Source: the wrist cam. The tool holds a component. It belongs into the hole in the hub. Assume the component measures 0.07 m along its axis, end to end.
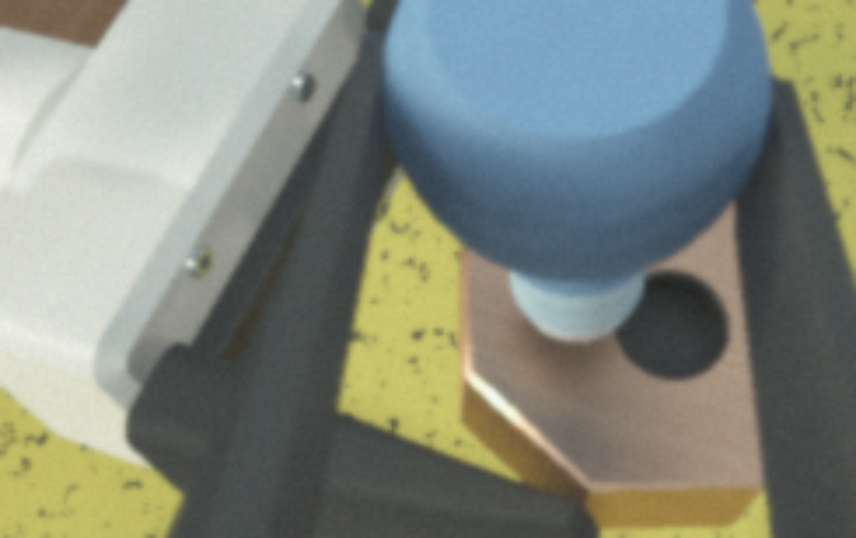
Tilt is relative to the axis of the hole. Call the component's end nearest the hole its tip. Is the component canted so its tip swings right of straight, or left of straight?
Right
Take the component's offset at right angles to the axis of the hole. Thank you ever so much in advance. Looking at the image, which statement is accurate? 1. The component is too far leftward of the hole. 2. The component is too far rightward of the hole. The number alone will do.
1
